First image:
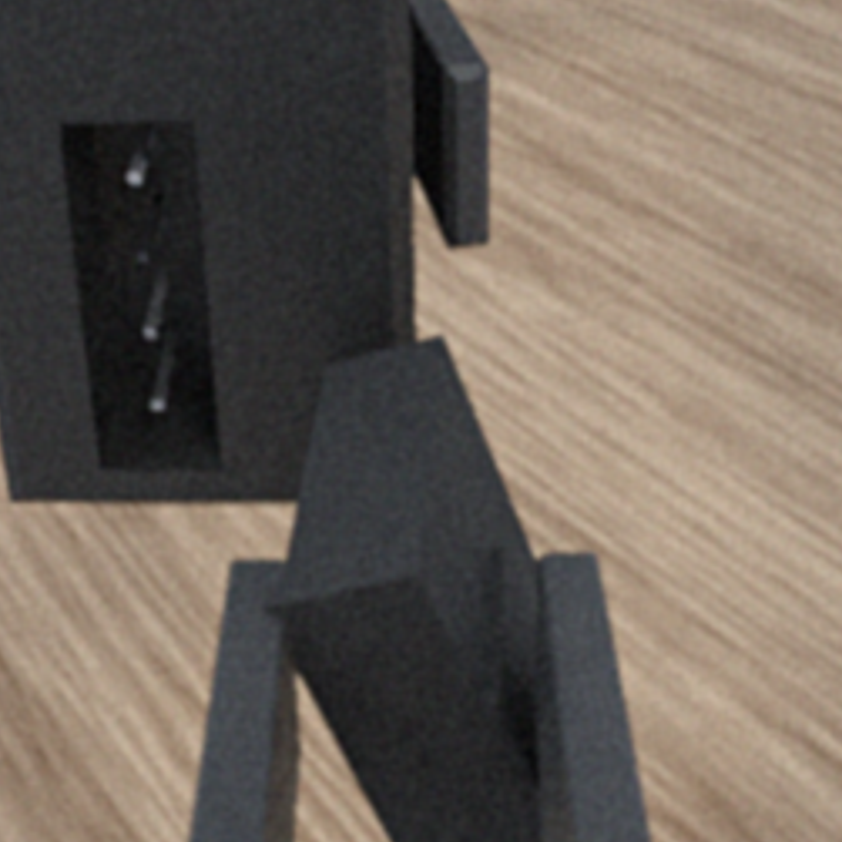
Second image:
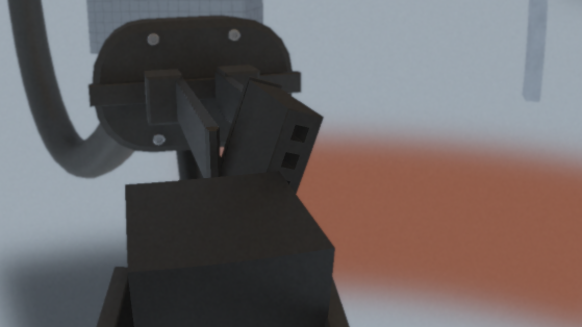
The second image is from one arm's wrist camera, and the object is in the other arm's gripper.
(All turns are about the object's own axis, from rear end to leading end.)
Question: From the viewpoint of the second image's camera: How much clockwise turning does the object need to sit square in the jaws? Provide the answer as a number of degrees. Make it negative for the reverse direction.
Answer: -19
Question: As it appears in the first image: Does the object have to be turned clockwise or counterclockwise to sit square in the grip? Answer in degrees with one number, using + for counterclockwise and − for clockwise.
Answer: -19
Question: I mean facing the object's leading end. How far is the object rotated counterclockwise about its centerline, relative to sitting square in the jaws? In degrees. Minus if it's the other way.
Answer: -19
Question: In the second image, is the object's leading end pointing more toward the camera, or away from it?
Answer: Toward
